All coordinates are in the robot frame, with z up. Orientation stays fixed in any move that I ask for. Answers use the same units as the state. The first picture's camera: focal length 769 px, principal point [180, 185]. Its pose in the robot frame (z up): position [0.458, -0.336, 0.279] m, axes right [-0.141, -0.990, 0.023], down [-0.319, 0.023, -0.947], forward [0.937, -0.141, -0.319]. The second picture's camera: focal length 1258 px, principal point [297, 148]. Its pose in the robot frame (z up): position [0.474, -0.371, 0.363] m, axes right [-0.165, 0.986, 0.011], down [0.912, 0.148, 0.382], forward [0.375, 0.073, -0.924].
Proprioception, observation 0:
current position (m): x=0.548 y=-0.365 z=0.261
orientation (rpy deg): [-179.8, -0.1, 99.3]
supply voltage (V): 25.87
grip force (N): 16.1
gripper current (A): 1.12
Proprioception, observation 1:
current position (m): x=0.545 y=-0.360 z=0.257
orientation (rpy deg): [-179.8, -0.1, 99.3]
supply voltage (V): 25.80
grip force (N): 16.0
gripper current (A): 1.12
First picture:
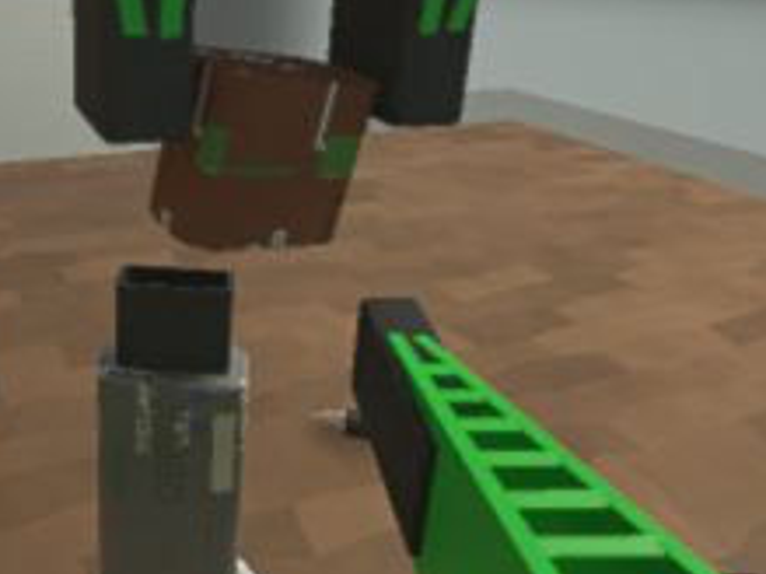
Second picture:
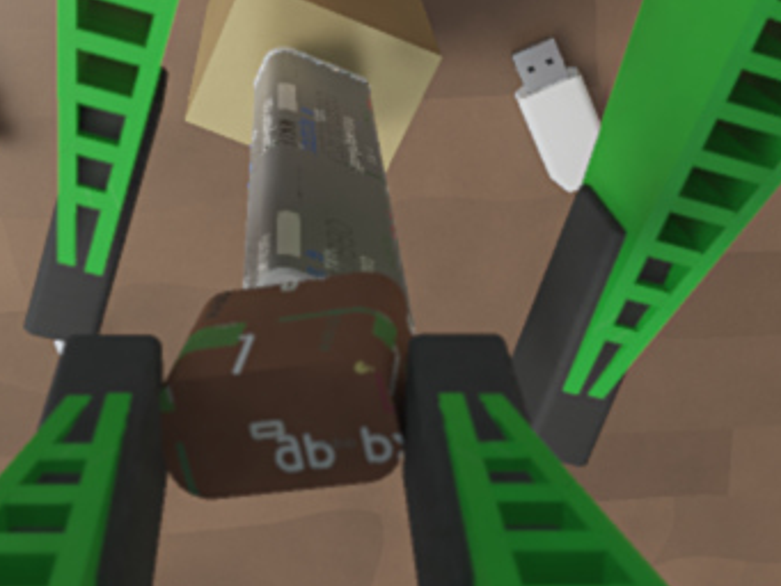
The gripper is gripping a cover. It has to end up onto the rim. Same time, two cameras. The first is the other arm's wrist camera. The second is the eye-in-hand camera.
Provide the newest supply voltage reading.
25.80 V
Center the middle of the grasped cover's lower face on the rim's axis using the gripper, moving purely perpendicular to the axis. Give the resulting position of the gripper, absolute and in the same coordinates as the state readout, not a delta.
x=0.560 y=-0.354 z=0.257
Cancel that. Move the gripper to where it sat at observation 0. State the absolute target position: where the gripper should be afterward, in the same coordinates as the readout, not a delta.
x=0.548 y=-0.365 z=0.261
